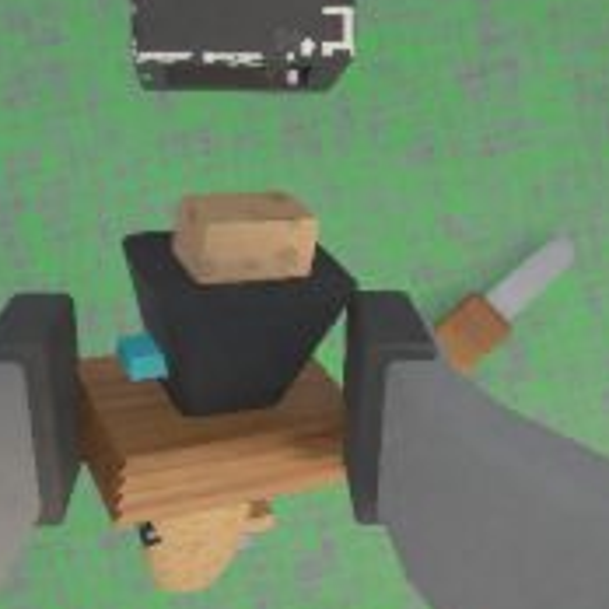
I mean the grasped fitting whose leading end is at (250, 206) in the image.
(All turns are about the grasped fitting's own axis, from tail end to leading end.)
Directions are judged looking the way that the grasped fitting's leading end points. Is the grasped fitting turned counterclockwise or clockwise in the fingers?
Clockwise
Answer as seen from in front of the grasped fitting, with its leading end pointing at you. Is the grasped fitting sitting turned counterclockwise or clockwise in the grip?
Counterclockwise
